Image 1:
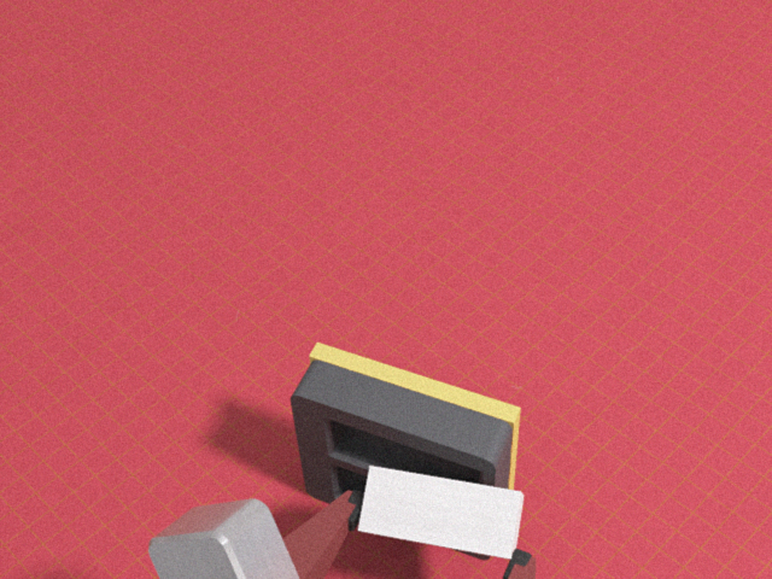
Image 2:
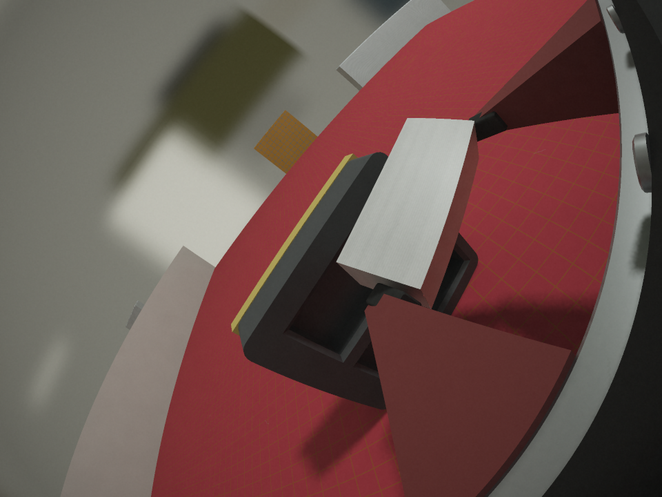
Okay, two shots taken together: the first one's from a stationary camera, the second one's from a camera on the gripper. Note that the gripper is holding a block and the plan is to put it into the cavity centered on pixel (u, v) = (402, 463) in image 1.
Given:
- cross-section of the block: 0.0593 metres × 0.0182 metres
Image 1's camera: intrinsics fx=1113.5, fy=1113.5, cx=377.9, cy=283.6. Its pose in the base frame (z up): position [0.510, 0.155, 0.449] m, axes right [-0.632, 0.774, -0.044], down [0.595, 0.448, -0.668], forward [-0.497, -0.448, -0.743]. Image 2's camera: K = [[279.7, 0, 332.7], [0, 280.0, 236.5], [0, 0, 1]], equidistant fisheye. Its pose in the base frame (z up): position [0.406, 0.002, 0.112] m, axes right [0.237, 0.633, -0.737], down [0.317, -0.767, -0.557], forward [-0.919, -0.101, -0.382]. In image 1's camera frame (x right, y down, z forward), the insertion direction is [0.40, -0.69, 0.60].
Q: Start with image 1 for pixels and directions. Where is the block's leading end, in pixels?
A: (447, 480)

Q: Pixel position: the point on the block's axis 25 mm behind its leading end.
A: (436, 545)

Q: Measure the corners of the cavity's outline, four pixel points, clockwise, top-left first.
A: (327, 421), (478, 473), (476, 506), (332, 454)

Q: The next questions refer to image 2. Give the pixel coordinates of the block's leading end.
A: (386, 195)

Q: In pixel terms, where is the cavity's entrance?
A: (366, 271)

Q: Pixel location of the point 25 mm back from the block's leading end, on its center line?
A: (458, 207)

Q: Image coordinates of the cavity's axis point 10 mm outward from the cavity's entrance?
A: (381, 277)

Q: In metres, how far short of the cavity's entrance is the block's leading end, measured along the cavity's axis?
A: 0.0092 m

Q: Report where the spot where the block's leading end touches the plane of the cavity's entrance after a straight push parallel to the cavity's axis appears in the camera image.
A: (372, 196)

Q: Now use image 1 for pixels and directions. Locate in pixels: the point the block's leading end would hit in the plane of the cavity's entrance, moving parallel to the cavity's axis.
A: (455, 462)

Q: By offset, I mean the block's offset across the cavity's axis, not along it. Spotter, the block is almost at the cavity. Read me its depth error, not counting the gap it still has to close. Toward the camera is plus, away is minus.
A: +20.1 mm

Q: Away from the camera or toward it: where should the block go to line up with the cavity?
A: Away from it

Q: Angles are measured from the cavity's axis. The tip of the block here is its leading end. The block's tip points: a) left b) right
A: a

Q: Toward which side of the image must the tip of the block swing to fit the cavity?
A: Right

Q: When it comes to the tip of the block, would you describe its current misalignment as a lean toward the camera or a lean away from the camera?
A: Toward

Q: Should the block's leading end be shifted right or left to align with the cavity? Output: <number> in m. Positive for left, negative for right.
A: 0.0192

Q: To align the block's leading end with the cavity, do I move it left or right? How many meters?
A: Left, 0.0192 m
